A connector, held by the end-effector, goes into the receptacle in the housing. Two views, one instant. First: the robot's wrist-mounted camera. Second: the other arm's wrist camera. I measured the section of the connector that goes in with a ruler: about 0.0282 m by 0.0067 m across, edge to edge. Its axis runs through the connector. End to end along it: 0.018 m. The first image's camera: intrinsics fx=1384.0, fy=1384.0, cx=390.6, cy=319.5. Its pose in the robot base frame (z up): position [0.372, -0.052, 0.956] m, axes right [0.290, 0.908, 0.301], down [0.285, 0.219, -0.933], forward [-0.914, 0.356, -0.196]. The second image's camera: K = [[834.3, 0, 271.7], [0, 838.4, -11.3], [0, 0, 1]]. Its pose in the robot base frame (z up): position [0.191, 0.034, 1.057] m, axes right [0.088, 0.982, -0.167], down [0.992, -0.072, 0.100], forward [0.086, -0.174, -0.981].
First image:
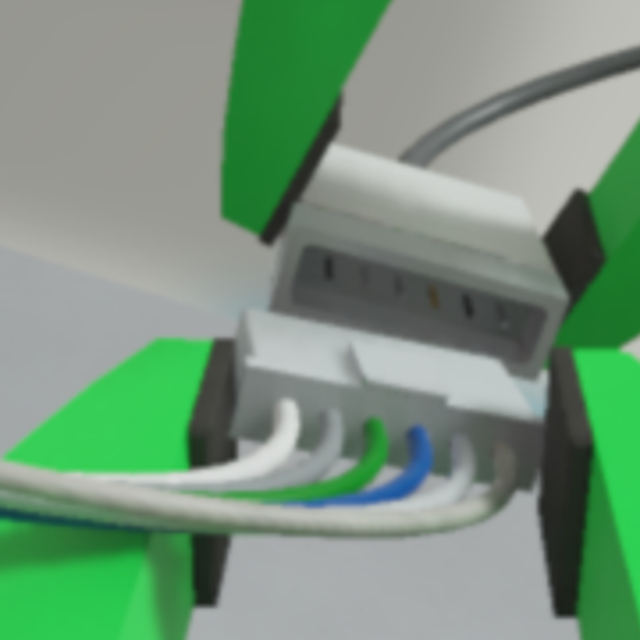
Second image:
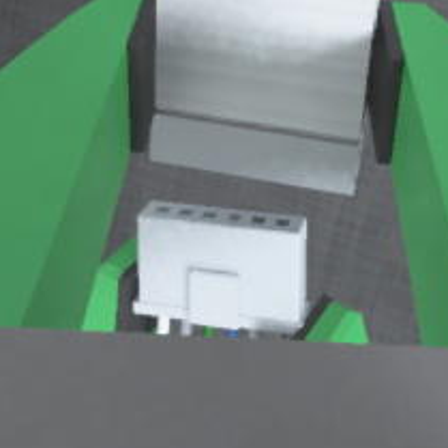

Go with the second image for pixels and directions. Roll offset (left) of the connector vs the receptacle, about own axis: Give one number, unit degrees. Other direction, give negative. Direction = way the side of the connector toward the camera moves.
1
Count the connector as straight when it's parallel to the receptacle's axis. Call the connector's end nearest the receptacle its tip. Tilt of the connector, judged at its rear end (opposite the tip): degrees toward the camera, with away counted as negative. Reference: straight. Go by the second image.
6°
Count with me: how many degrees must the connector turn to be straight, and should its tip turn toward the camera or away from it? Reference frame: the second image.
6 degrees, toward the camera.
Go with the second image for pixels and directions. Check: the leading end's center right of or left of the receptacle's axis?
Left
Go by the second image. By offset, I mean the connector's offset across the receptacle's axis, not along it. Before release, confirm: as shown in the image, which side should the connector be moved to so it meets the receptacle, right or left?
Right
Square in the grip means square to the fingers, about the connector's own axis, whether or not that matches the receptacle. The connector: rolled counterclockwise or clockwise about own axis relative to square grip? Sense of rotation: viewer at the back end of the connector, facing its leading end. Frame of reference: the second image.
Clockwise
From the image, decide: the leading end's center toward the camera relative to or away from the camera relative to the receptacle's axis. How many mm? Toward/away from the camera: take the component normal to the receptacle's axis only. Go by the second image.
Away, 4 mm
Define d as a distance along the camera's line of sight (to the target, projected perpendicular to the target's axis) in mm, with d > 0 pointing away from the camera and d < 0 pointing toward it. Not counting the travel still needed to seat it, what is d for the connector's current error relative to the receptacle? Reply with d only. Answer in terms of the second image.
4
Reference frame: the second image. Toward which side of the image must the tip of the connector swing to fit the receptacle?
Right
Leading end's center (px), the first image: (366, 363)
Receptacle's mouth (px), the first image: (419, 305)
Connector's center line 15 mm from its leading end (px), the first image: (389, 419)
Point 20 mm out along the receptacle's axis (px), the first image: (433, 381)
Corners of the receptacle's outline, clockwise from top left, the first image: (304, 241), (550, 309), (528, 367), (286, 302)
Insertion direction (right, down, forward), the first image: [-0.06, -0.38, 0.92]
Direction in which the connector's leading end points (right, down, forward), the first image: [-0.17, -0.32, 0.93]
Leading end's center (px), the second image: (221, 216)
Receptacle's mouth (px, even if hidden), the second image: (256, 161)
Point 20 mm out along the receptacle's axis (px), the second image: (248, 269)
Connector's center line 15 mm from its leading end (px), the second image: (221, 297)
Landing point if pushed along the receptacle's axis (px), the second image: (226, 147)
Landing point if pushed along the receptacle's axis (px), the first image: (361, 316)
